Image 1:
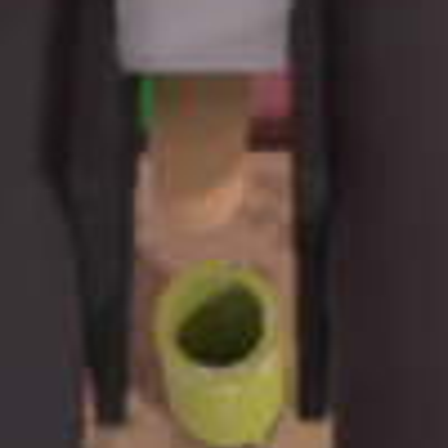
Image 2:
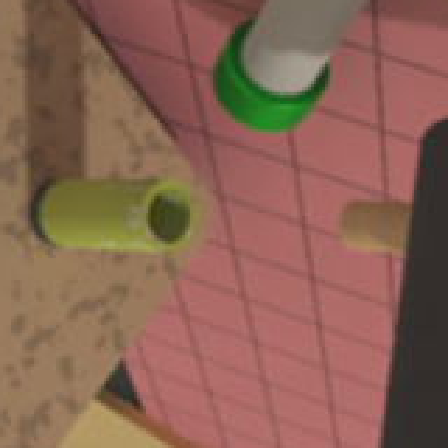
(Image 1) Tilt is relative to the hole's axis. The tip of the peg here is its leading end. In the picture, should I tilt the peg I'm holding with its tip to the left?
No
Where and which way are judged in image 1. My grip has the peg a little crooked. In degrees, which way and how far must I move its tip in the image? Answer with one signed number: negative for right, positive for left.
-3°
